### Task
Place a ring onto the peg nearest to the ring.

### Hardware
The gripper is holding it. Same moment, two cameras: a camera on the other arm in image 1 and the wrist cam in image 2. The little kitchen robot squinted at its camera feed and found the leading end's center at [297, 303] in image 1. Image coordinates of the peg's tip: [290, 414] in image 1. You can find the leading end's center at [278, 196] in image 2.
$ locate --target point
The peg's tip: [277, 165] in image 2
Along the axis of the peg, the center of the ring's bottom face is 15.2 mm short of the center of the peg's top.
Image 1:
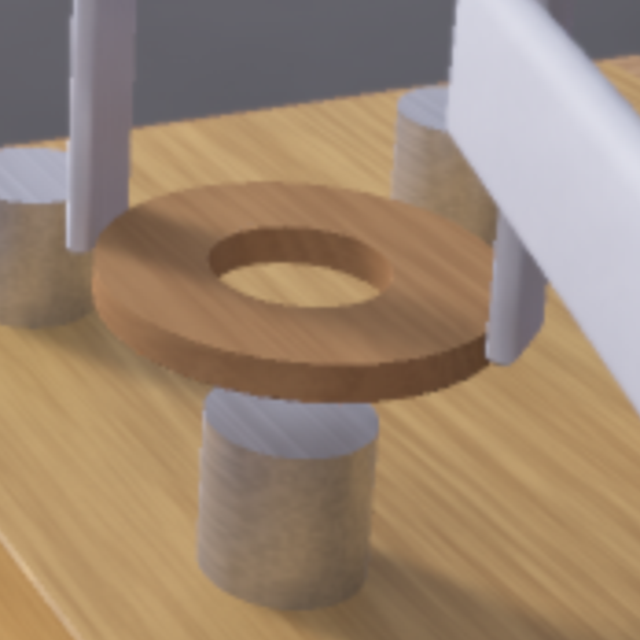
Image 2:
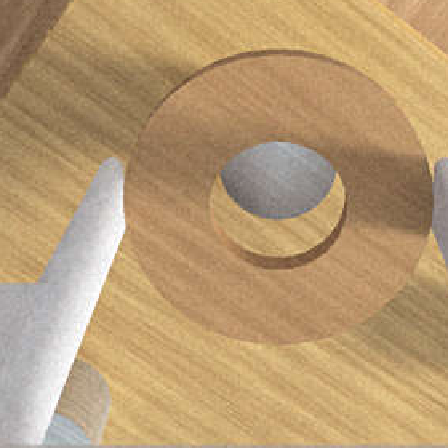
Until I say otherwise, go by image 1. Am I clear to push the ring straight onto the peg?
Yes. It's lined up and straight, so guide it straight on.

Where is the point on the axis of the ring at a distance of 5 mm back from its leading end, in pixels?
[300, 266]

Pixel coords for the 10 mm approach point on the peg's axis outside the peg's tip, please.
[295, 342]

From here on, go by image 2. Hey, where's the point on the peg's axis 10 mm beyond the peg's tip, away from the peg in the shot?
[277, 184]

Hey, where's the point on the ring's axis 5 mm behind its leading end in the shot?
[278, 207]

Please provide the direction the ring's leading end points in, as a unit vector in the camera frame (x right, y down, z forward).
[0.00, -0.31, 0.95]

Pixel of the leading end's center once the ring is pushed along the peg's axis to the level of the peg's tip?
[278, 166]

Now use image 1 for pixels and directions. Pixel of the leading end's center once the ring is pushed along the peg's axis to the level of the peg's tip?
[290, 413]

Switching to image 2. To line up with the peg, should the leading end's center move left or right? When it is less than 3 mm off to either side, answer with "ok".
ok

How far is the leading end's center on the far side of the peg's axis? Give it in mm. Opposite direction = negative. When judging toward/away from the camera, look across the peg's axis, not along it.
0
